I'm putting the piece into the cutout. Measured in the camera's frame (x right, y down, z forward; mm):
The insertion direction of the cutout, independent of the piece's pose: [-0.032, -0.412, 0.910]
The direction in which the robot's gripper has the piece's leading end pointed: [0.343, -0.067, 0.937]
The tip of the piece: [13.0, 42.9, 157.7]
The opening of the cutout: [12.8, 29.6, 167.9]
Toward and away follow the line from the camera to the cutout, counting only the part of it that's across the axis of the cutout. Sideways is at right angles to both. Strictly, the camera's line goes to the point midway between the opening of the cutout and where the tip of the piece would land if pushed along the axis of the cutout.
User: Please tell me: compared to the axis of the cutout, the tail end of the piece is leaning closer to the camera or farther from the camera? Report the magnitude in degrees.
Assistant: 24° closer
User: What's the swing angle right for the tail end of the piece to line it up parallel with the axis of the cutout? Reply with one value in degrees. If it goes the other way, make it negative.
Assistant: 18
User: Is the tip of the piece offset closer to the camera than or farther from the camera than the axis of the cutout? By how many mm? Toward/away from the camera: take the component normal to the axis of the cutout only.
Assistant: 7.8 mm farther
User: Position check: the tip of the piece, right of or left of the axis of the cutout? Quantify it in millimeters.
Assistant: 1.6 mm left
